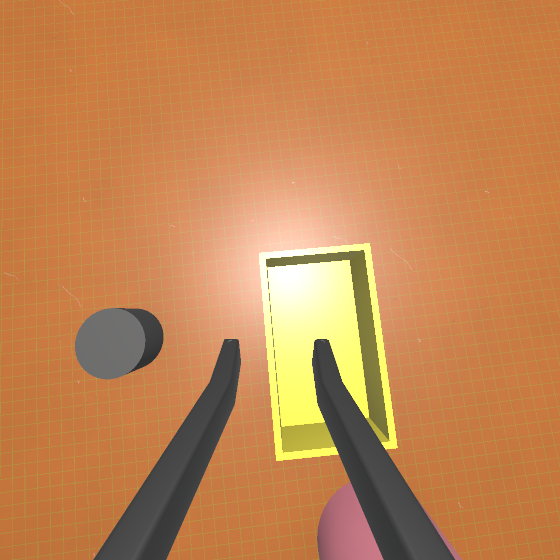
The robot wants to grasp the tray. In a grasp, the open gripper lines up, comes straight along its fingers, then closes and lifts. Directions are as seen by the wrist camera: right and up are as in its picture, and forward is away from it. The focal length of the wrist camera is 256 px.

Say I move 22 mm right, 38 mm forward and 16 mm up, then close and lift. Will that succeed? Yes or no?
No
